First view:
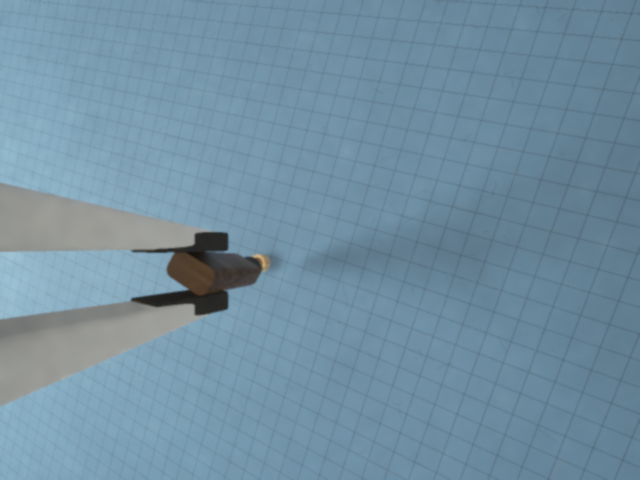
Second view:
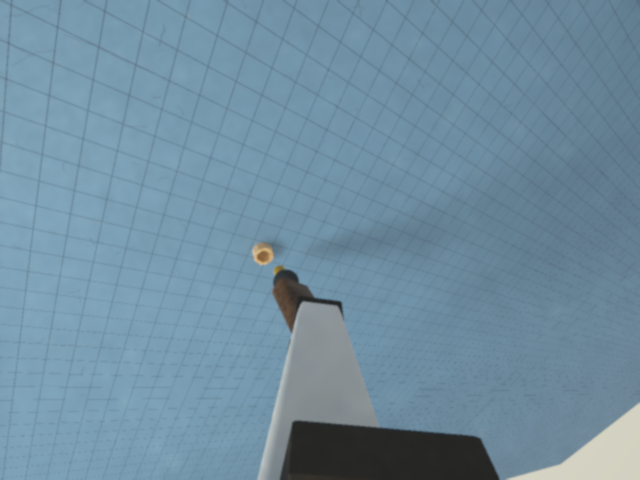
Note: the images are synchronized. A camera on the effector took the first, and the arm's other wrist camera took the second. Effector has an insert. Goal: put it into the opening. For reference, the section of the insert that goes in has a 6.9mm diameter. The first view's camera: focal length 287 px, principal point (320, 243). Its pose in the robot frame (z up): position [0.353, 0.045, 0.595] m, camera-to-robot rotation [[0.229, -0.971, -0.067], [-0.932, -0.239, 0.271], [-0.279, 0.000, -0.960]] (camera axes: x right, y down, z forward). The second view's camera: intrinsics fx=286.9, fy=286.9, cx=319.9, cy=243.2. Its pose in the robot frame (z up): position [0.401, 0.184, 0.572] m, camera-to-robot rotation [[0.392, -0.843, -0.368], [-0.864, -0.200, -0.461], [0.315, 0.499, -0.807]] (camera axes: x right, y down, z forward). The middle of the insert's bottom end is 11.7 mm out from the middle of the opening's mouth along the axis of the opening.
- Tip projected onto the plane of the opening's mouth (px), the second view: (275, 259)
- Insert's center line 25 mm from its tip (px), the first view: (238, 269)
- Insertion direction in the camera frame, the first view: [0.28, 0.00, 0.96]

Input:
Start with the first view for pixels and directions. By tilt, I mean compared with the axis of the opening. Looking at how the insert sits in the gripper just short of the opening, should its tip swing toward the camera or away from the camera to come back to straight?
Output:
Its tip should swing 6° toward the camera.

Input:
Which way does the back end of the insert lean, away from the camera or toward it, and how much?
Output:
Toward the camera, 6 degrees.
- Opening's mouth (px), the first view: (257, 263)
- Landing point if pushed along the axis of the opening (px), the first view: (266, 266)
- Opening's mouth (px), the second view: (264, 256)
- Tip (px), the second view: (279, 270)
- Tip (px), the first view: (258, 268)
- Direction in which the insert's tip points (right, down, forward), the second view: [-0.41, -0.45, 0.80]
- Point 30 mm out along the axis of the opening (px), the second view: (273, 288)

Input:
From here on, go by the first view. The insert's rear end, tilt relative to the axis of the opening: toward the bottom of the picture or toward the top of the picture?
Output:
Up

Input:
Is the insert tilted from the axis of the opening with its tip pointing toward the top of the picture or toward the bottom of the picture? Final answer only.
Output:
Down
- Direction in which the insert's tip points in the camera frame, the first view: [0.19, 0.06, 0.98]

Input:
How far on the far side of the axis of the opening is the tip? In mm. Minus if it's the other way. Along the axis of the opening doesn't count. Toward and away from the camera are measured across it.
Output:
-7

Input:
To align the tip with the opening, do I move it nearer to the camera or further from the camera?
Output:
Further
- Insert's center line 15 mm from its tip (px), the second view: (287, 284)

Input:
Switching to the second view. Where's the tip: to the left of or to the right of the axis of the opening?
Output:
Right

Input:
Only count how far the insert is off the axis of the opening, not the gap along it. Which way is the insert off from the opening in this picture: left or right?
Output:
right
